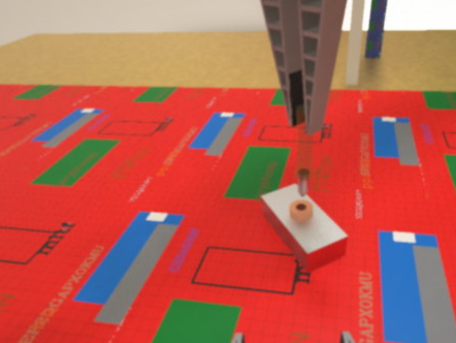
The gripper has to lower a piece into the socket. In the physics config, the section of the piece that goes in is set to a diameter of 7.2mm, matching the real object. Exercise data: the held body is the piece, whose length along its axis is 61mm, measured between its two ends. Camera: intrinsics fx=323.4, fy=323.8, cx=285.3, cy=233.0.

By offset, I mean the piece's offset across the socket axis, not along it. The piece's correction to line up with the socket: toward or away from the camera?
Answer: Toward
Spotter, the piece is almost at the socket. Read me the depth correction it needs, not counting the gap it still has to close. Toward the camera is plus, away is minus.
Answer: +4 mm
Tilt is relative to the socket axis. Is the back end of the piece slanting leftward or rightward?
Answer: It slants rightward.
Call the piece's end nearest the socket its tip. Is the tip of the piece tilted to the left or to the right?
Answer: The tip is tilted to the left.
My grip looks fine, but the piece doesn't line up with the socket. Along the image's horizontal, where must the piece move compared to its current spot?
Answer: To the left of it.
